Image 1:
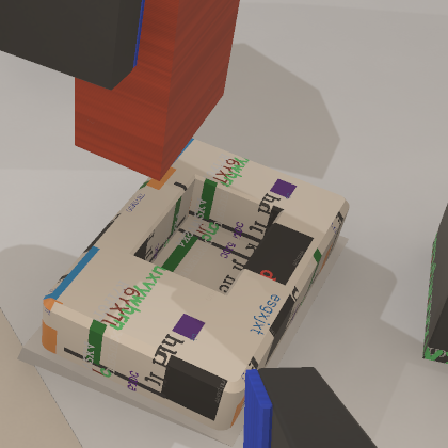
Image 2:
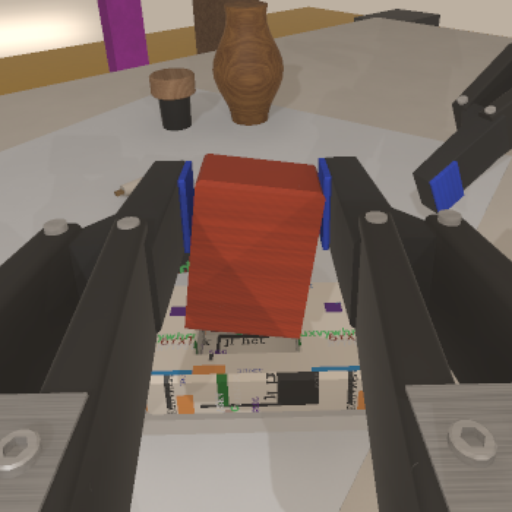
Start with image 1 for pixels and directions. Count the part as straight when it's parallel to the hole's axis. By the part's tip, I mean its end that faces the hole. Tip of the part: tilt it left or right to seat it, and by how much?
Left by 2°

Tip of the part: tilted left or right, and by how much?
Right by 2°

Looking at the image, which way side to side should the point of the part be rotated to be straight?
Left

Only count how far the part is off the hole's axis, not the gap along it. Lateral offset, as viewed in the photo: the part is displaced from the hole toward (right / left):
Left

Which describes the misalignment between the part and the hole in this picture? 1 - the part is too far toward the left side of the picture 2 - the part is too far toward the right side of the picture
1

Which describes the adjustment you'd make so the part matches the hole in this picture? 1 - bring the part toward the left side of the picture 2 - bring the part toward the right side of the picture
2

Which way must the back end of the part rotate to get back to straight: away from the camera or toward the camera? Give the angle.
Away from the camera, 8°

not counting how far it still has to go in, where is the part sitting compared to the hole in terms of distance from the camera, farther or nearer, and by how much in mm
farther, 7.0 mm

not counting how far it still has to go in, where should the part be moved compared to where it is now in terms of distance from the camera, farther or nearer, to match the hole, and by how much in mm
nearer, 7.0 mm

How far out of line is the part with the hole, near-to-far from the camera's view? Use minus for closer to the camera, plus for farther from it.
+7.0 mm
